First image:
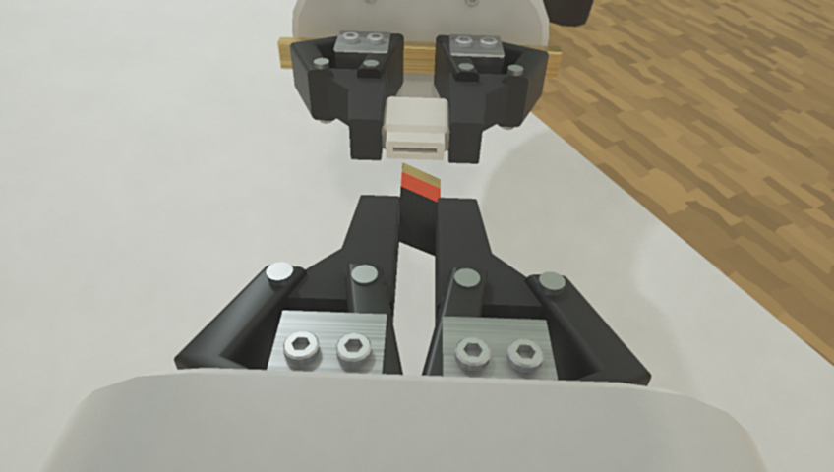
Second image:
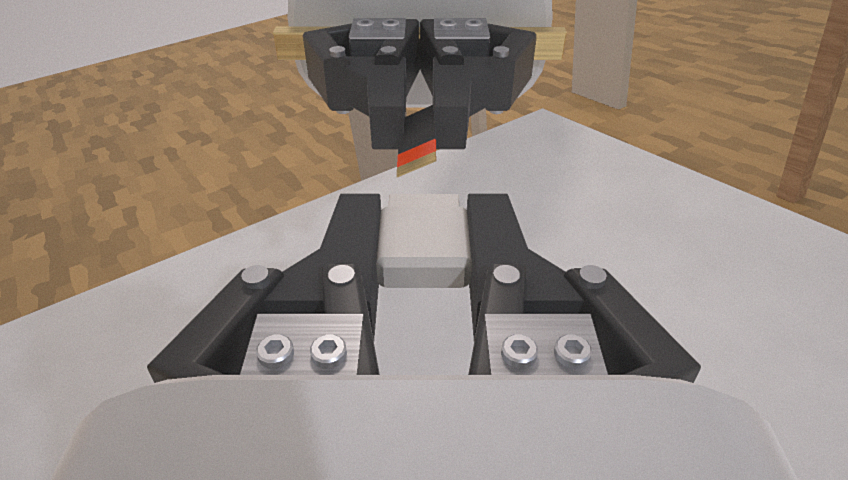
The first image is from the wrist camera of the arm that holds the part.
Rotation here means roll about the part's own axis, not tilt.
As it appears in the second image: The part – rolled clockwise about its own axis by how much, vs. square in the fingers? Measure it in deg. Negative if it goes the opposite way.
-26

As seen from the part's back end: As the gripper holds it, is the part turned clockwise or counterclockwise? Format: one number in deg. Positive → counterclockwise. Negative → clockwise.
-26

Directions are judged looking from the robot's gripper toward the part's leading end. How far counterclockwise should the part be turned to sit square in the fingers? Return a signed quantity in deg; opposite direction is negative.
26

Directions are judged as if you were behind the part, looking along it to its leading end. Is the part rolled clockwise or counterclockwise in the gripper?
clockwise
